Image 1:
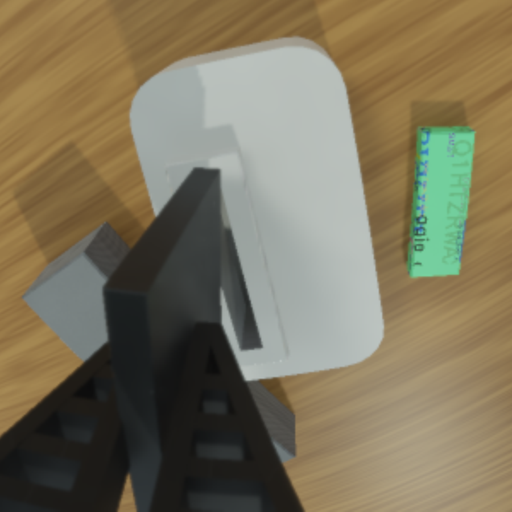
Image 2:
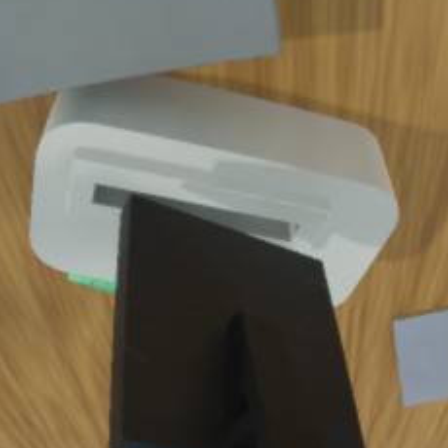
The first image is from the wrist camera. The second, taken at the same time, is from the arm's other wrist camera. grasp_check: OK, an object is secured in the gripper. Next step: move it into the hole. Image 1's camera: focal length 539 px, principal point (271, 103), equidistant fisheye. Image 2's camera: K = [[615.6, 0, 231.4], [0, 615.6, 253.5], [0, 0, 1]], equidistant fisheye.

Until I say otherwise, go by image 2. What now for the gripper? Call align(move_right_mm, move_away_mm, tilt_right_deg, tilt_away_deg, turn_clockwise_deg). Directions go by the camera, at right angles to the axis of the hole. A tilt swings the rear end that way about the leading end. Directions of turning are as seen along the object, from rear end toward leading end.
align(-6.8, 1.0, -4, 1, -13)
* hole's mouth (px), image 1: (230, 273)
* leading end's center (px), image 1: (208, 269)
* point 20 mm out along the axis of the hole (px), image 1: (221, 319)
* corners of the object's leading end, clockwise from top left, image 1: (194, 166), (221, 168), (222, 355), (198, 353)
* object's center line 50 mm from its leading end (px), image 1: (148, 415)
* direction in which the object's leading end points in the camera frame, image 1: [0.07, -0.16, 0.98]
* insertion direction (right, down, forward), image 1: [0.03, -0.21, 0.98]
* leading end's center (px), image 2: (227, 237)
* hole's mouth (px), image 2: (197, 213)
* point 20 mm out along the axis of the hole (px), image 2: (194, 280)
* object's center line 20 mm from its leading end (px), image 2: (234, 308)
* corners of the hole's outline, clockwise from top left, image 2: (95, 183), (300, 224), (291, 242), (91, 203)
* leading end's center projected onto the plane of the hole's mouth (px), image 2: (226, 210)
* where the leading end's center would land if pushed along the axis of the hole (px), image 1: (213, 252)
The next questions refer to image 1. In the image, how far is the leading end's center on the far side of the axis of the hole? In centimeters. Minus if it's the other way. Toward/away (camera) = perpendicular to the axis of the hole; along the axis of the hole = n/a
-0.5
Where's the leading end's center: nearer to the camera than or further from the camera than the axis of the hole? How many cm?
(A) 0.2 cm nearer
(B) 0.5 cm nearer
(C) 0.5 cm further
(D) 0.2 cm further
B
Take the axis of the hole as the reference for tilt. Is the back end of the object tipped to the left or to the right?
left
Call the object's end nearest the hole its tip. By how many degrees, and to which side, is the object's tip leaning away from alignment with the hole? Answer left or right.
3 degrees, right
